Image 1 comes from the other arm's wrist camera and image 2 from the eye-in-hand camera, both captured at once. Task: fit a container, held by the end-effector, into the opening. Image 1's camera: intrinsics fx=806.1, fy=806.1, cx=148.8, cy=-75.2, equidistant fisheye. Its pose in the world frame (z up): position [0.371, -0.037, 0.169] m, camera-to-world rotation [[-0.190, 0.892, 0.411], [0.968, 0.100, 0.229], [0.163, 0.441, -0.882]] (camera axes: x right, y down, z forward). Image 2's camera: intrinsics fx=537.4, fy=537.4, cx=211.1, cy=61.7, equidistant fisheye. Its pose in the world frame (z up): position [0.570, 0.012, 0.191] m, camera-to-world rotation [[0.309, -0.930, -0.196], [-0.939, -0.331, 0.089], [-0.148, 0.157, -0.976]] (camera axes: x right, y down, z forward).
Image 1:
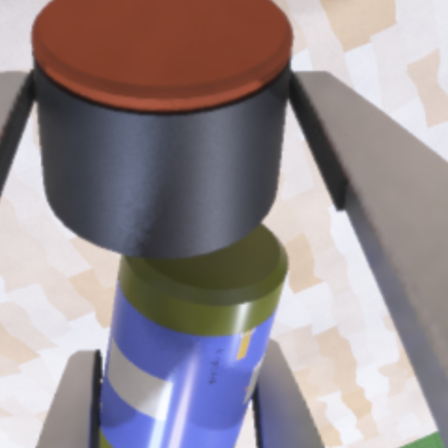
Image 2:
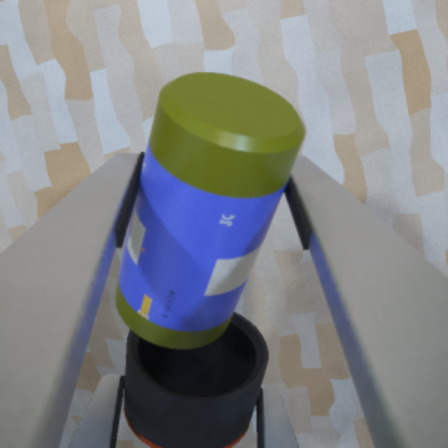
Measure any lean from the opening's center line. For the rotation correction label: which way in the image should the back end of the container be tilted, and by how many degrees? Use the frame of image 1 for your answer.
Right, 7°

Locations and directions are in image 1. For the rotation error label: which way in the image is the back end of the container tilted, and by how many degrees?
Left, 7°

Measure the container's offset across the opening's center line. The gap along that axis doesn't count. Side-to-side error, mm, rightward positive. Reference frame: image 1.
8.8 mm

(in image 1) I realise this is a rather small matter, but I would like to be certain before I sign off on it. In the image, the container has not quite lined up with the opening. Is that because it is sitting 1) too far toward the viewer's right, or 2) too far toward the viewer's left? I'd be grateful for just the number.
1

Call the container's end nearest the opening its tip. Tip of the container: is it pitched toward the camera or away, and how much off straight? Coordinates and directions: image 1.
Away, 7°

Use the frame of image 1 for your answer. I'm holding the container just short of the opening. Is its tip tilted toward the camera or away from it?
Away from the camera.

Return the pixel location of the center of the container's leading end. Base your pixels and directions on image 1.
(207, 242)

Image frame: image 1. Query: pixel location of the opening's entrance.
(160, 177)

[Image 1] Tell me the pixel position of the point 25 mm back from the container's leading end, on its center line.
(187, 337)

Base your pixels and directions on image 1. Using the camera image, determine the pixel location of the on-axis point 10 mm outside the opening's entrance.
(160, 218)

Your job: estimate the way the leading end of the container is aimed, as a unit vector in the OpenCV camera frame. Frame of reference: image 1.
[0.12, -0.96, -0.26]

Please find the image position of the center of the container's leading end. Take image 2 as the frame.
(171, 307)

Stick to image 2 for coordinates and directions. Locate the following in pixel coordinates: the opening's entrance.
(198, 346)

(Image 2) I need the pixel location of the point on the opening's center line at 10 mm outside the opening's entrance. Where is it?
(202, 322)

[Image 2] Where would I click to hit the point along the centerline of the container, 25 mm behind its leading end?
(192, 241)

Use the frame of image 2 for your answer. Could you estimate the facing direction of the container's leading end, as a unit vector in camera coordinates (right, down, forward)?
[-0.25, 0.90, 0.36]

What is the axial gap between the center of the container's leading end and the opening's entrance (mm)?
15.4

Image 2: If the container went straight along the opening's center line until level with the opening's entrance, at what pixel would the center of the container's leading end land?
(167, 345)

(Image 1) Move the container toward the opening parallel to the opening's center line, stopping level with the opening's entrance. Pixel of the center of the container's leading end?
(211, 179)

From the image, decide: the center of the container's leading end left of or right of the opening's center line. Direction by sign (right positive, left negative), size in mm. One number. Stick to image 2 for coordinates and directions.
-8.7
